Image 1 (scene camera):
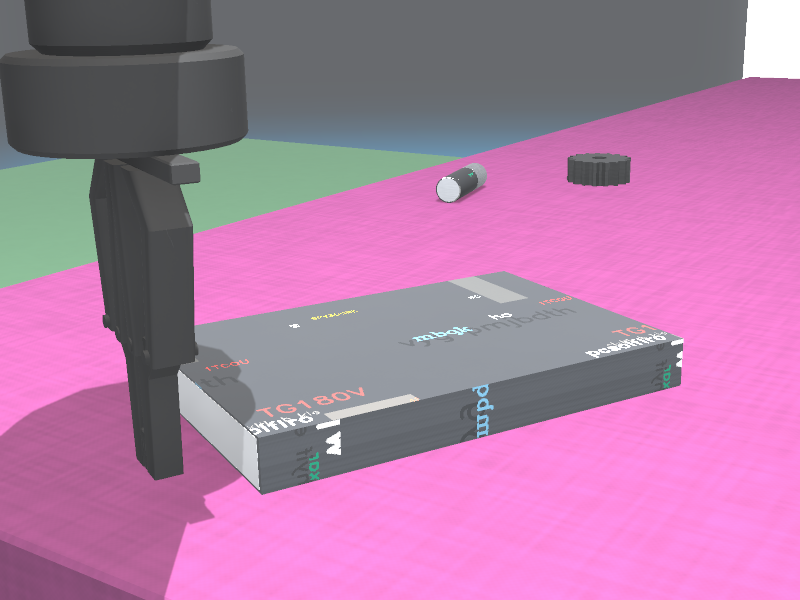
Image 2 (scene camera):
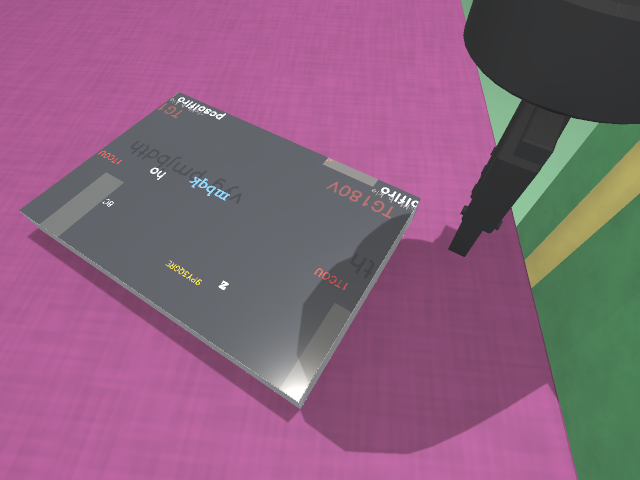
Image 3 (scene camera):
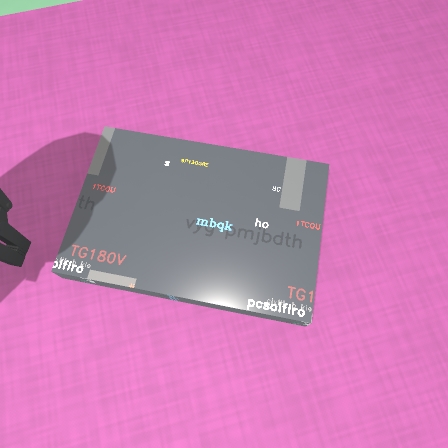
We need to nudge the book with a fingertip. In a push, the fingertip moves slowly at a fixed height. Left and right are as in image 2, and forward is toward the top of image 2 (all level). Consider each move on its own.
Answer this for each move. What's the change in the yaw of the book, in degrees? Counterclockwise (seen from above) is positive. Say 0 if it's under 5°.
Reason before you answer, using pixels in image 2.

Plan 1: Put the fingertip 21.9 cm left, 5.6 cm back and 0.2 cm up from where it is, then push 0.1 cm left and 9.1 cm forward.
Center of mass: [226, 215]
Path: [43, 332] to [101, 191]
Looking along the push, its line passes 7.9 cm left of the center of mass.
Pushing on the left turns it clockwise.
Answer: -23

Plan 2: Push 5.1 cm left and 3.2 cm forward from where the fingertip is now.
Center of mass: [226, 215]
Path: [462, 240] to [369, 197]
Looking along the push, its line passes 5.6 cm right of the center of mass.
Pushing on the right turns it counterclockwise.
Answer: 7

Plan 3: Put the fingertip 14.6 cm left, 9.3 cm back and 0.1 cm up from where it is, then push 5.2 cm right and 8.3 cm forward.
Center of mass: [226, 215]
Path: [175, 417] to [299, 253]
Looking along the push, its line passes 5.7 cm right of the center of mass.
Pushing on the right turns it counterclockwise.
Answer: 28

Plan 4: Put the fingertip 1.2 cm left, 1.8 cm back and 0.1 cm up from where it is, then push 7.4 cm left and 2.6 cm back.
Center of mass: [226, 215]
Path: [449, 266] to [314, 311]
Looking along the push, its line passes 8.0 cm left of the center of mass.
Pushing on the left turns it clockwise.
Answer: -12
